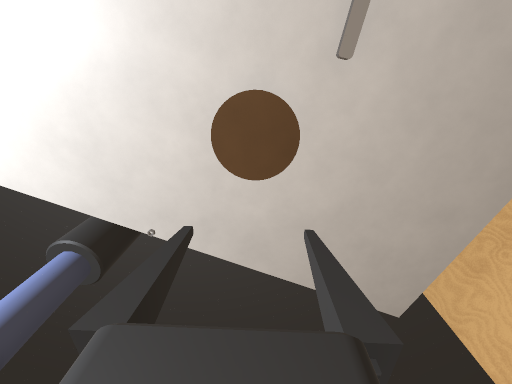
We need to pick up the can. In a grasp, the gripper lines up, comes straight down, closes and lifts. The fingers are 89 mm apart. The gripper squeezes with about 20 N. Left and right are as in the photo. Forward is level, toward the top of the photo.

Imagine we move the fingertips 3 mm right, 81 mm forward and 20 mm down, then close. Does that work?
Yes.

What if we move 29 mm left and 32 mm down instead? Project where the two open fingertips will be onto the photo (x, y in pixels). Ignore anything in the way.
(173, 210) and (267, 212)
